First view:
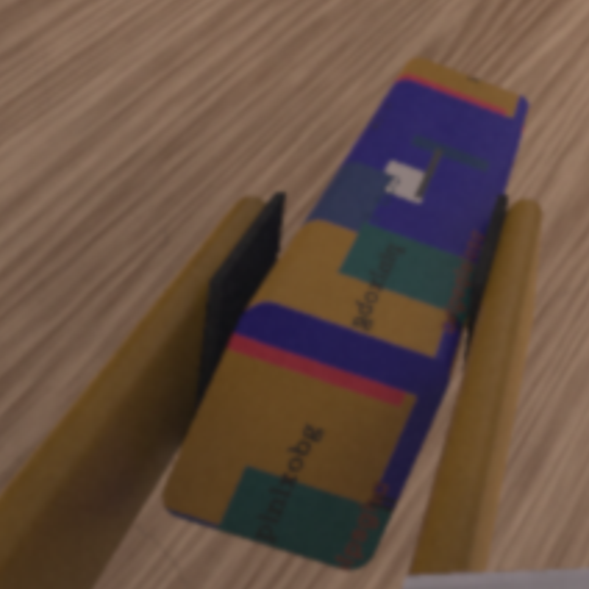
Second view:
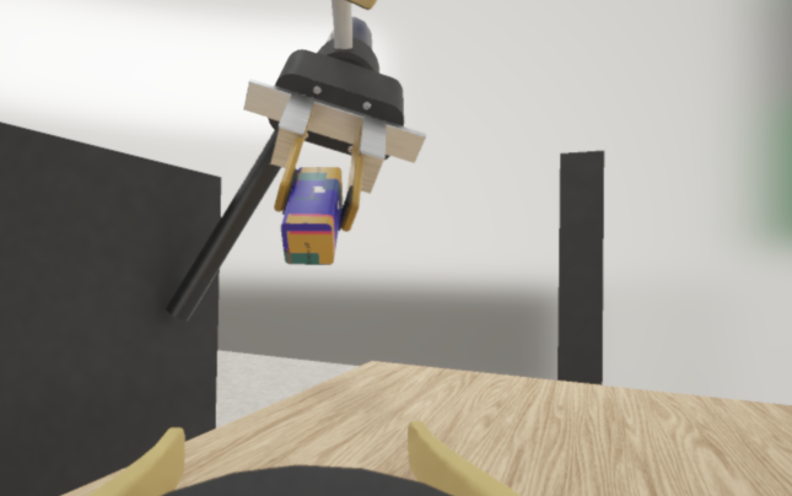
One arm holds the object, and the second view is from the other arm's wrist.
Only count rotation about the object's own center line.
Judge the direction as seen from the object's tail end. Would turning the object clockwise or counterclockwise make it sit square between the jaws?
counterclockwise
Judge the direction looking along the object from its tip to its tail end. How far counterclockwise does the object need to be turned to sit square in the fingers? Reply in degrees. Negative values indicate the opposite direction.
-19
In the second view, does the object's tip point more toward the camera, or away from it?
toward
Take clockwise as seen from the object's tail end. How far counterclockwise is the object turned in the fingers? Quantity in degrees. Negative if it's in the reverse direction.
-19
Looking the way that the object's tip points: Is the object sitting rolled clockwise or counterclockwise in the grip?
clockwise
